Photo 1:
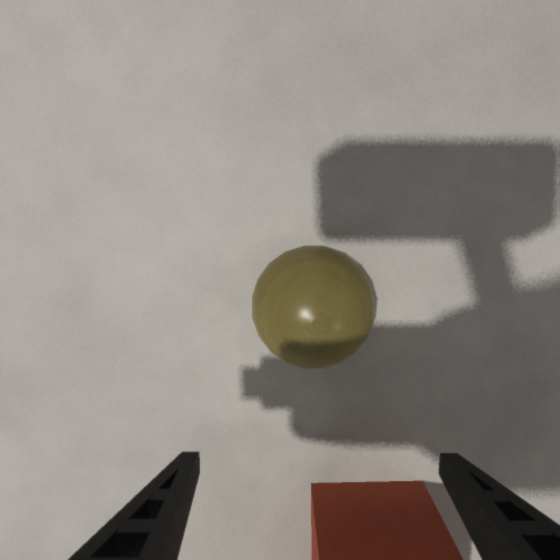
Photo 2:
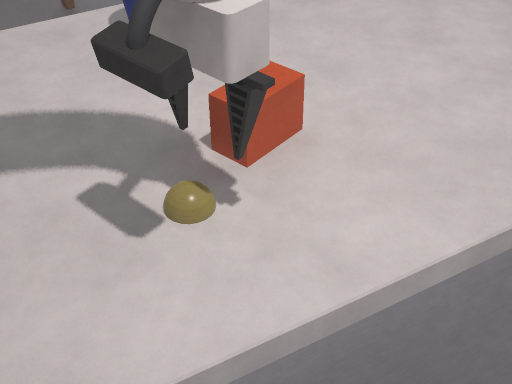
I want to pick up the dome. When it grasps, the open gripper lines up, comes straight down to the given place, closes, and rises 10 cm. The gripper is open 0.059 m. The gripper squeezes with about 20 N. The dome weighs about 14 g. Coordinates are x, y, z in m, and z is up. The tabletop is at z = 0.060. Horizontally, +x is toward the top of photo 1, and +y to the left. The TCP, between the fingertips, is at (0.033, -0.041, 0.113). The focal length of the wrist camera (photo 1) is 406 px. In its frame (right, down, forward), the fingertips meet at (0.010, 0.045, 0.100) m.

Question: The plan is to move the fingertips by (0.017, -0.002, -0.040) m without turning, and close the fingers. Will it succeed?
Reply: No.

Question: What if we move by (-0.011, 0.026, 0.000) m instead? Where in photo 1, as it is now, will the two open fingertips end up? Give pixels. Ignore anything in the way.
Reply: (99, 501) and (334, 502)

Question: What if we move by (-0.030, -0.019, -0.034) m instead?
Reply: (276, 477) and (448, 478)

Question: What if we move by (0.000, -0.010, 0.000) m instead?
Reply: (242, 461) and (481, 463)
